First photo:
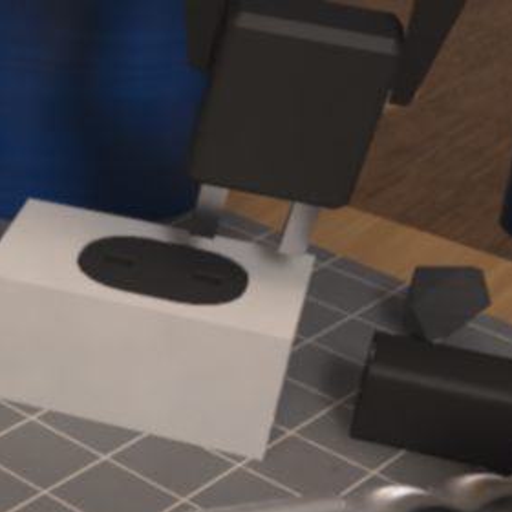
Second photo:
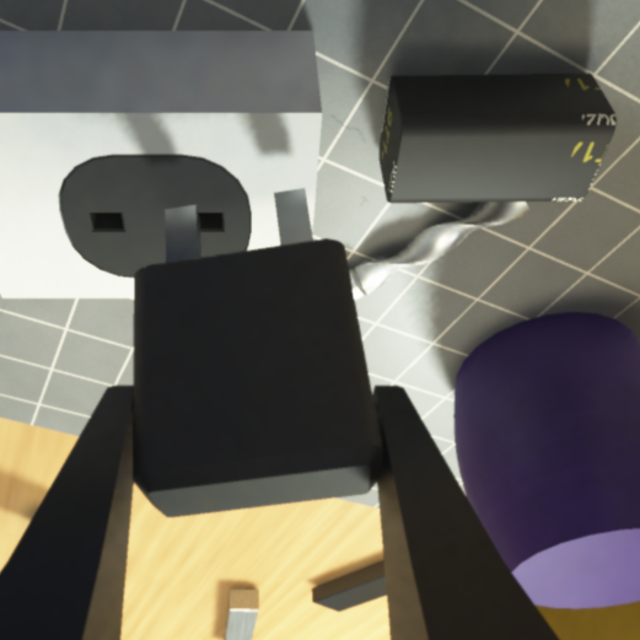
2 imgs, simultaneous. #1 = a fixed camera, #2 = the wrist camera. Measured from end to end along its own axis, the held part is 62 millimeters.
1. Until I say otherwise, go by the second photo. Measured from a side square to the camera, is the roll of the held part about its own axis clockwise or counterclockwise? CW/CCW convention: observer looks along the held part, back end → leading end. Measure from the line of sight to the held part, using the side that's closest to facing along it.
counterclockwise
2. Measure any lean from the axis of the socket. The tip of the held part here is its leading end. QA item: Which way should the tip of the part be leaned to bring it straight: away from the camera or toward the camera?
The tip should be leaned 8° away from the camera.
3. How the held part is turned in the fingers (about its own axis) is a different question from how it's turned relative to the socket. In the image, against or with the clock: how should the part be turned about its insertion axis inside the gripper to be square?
with the clock
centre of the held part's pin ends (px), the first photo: (245, 242)
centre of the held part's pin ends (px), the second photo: (235, 204)
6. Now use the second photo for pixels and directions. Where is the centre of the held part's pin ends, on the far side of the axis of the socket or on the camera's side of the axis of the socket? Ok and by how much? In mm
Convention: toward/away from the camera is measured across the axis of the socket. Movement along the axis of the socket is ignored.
12.2 mm to the camera's side
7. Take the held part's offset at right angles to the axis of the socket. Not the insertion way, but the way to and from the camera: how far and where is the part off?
12.2 mm too close to the camera
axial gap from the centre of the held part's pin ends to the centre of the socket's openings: 6.8 mm
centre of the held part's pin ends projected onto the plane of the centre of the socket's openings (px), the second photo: (236, 183)
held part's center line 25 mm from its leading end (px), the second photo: (244, 304)
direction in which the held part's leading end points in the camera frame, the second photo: [-0.08, -0.87, 0.48]
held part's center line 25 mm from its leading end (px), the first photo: (273, 156)
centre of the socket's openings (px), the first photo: (162, 268)
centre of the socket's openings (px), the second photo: (156, 222)
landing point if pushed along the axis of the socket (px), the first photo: (240, 267)
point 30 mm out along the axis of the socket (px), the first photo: (184, 155)
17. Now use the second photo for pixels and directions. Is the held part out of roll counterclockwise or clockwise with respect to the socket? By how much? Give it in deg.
8 degrees counterclockwise
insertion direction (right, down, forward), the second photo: [0.00, -0.79, 0.61]
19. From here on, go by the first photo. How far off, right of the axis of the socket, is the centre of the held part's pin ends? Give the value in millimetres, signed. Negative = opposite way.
18.4
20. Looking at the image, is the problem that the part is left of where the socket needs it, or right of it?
It's right of it.
